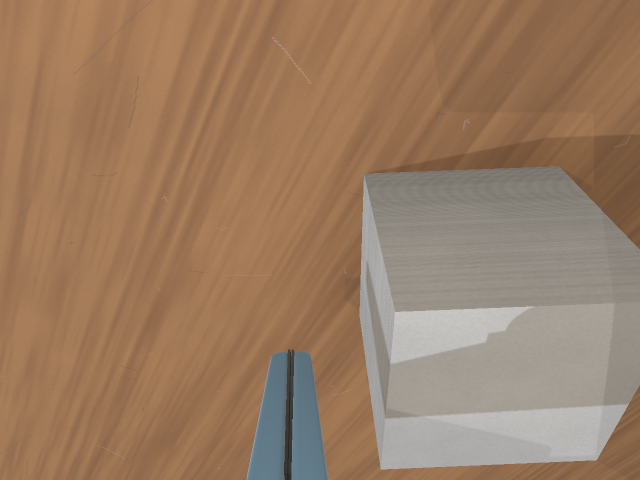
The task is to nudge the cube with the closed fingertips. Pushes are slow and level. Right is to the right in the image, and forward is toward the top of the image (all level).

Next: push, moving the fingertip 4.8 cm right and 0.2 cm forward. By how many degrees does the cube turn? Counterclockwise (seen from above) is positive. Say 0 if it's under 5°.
0

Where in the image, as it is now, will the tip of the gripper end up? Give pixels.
[477, 352]

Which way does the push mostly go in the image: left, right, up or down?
right

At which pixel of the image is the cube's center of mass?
[474, 310]
